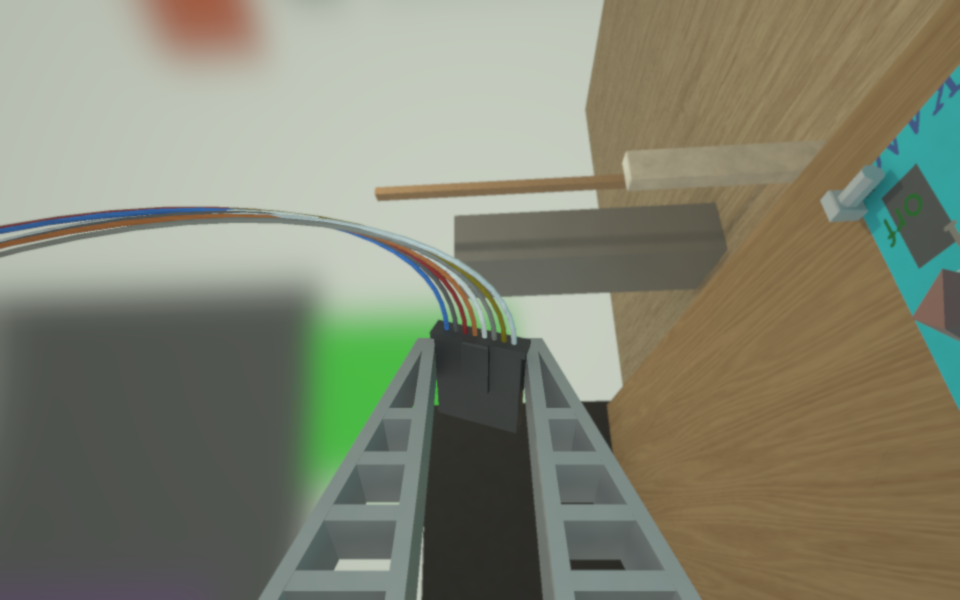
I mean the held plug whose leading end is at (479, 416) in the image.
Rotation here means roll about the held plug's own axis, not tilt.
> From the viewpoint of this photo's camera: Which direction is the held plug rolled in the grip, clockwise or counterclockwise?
clockwise
